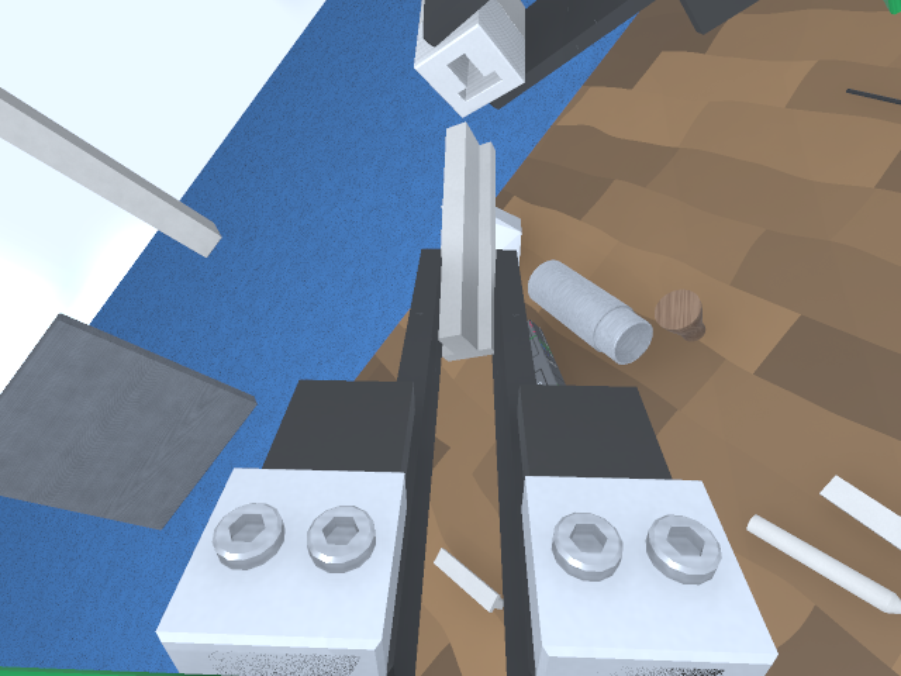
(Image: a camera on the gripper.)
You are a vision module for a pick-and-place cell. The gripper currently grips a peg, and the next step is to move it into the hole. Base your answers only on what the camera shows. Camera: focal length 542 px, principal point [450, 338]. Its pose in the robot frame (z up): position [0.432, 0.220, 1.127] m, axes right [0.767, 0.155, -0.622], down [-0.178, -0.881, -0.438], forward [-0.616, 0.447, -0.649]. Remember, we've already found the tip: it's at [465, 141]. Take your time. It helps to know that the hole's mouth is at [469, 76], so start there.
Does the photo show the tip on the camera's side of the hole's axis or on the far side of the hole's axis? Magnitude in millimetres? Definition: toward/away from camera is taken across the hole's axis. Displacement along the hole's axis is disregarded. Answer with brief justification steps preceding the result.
Tip at [465, 141], hole at [469, 76]
Gap along the axis ≈ 14.6 mm
Pushed straight in, it lands at [468, 95]
Its miss has a component of 19.5 px away from the camera
Scale that way ≈ 3.41 px/mm
Offset = 19.5 / 3.41 = 5.7 mm
=> 5.7 mm to the far side
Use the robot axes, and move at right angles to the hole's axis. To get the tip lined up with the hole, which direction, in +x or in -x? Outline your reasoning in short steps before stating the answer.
Move right ≈ -0.1 mm, along [0.76, 0.10, -0.65]
Move away from the camera ≈ -5.7 mm, along [-0.65, 0.05, -0.76]
x: -0.1 × 0.76 + -5.7 × -0.65 = 3.6 mm
=> +x
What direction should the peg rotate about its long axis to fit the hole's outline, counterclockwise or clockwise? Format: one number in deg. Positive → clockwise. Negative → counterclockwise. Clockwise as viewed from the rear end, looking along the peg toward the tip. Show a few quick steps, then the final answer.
Across its tip, its midline runs from [445, 148] to [486, 134]
Matched to the hole, that would run from [448, 151] to [484, 130]
So it's rolled about 13° clockwise
=> -13
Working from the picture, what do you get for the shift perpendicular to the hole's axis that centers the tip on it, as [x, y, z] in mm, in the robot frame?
[3.7, -0.3, 4.4]
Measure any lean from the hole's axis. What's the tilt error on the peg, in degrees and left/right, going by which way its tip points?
2° left
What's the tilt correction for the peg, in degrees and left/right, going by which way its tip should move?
2° right
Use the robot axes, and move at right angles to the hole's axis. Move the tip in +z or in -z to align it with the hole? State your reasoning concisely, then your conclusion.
Move right ≈ -0.1 mm, along [0.76, 0.10, -0.65]
Move away from the camera ≈ -5.7 mm, along [-0.65, 0.05, -0.76]
z: -0.1 × -0.65 + -5.7 × -0.76 = 4.4 mm
=> +z
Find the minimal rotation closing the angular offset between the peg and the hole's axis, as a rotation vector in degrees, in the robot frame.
[0, 0, -2]
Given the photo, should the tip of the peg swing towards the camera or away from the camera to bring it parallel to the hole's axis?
Towards
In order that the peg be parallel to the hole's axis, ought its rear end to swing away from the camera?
Yes
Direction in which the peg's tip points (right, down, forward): [0.03, -0.90, 0.43]
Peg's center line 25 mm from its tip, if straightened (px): [460, 229]
